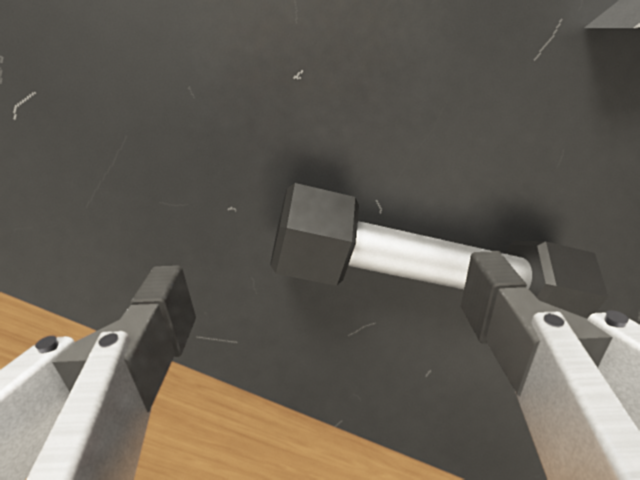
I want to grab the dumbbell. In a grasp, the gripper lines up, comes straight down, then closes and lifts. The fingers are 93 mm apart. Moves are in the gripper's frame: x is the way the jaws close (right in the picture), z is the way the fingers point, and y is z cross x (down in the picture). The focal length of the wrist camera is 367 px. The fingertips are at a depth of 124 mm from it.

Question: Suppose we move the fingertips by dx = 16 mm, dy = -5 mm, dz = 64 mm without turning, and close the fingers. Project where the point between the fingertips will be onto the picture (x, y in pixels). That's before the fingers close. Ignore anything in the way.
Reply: [355, 195]

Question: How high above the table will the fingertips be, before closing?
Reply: 25 mm

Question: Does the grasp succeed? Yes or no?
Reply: No

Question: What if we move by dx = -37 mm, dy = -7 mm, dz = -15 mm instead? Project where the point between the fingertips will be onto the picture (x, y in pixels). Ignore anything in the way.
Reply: [203, 303]

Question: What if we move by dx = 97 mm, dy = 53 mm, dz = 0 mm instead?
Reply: [567, 379]
